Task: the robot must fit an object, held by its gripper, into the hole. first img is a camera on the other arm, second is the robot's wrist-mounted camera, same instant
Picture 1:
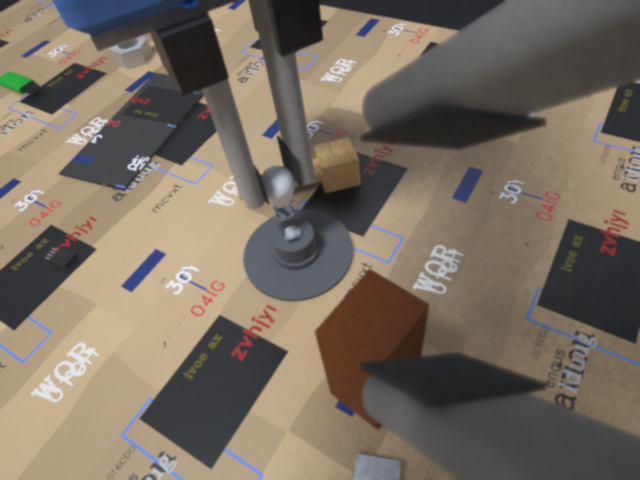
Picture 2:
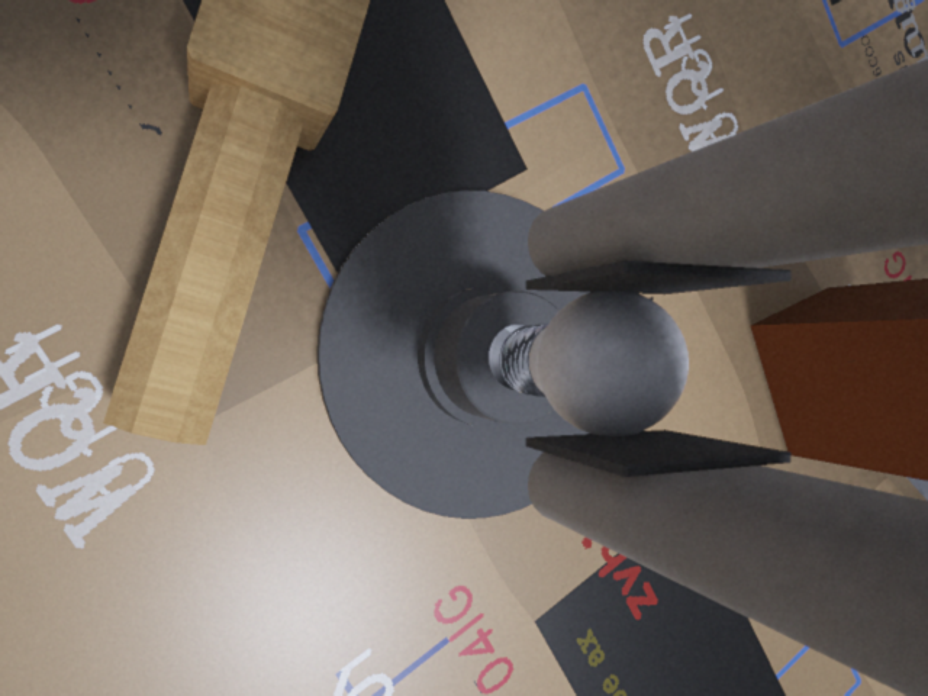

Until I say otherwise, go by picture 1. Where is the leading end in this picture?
x=284, y=212
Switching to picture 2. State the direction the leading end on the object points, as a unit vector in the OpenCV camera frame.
[-0.36, 0.00, 0.93]
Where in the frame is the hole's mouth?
x=519, y=357
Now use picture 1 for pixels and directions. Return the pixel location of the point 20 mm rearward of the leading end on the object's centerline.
x=278, y=189
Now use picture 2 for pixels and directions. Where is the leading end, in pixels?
x=529, y=359
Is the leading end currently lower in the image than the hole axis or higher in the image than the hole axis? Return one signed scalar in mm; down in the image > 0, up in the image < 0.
0.3
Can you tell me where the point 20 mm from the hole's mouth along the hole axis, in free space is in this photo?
x=573, y=359
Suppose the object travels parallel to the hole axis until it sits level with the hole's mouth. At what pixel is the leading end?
x=494, y=358
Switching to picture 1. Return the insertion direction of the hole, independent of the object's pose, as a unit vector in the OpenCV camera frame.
[0.11, 0.60, 0.79]
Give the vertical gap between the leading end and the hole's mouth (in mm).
14.8 mm
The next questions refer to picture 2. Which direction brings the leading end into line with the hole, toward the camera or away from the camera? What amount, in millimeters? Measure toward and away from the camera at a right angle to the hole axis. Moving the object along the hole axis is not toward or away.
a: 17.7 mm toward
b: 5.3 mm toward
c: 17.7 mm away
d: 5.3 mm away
d
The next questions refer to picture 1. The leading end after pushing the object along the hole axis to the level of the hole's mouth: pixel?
x=288, y=228
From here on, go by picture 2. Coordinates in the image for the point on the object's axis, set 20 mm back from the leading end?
x=592, y=362
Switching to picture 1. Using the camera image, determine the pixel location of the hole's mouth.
x=292, y=234
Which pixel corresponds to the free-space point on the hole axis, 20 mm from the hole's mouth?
x=287, y=212
